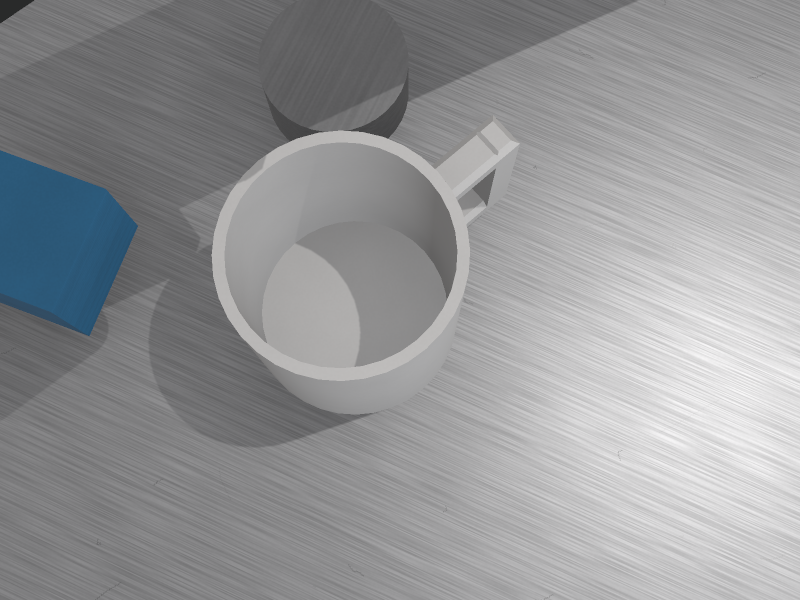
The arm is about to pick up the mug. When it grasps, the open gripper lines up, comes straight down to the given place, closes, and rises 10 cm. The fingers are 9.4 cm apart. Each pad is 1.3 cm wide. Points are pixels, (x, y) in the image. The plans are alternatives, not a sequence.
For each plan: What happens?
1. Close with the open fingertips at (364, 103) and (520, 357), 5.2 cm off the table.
It's held firmly, and lifts cleanly.
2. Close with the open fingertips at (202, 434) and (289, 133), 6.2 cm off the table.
It slips out as the fingers close.
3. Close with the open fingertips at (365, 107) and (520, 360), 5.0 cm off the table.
It's held firmly, and lifts cleanly.
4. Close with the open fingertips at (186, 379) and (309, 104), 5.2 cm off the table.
It slips out as the fingers close.
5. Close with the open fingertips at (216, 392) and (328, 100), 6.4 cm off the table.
It's held firmly, and lifts cleanly.
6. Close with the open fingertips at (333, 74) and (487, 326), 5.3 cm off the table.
It's held firmly, and lifts cleanly.
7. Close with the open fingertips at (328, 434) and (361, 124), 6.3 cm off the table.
It's held firmly, and lifts cleanly.
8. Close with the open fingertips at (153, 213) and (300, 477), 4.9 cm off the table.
It slips out as the fingers close.
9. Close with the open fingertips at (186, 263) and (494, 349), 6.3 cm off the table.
It's held firmly, and lifts cleanly.
